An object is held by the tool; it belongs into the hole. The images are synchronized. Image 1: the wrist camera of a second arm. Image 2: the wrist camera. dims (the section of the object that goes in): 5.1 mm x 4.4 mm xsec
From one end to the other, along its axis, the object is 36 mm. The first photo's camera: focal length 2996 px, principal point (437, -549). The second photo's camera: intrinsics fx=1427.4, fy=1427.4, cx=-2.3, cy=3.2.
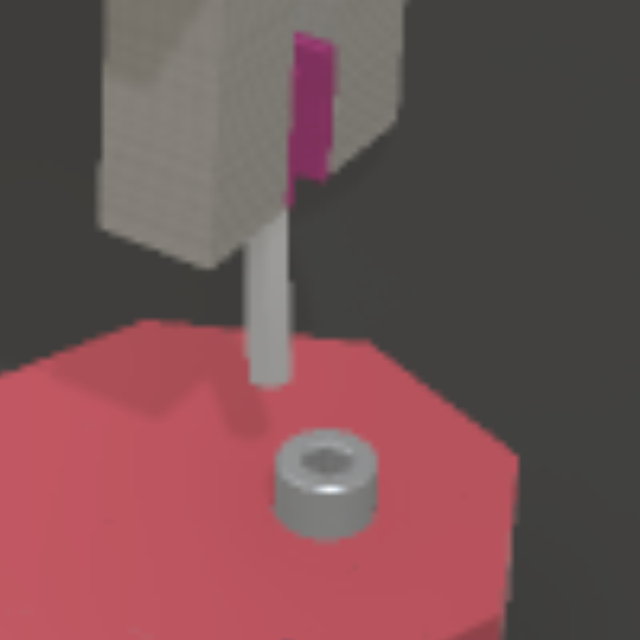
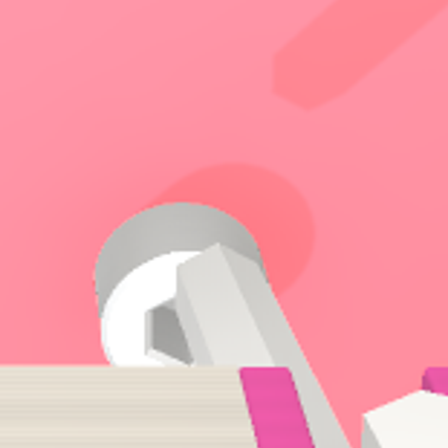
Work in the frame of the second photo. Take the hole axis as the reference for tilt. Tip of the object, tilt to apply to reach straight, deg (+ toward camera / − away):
5°

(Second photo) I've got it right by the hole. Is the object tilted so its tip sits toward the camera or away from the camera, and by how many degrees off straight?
Tip away from the camera, 5°

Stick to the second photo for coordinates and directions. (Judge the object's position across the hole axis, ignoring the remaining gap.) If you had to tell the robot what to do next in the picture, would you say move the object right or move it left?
I'd say move it left.

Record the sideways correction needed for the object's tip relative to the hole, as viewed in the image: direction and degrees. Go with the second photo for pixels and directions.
Right, 4°

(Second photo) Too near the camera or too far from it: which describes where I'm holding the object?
Too near the camera.

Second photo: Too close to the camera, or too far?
Too close.

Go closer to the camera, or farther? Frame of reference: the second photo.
Farther.
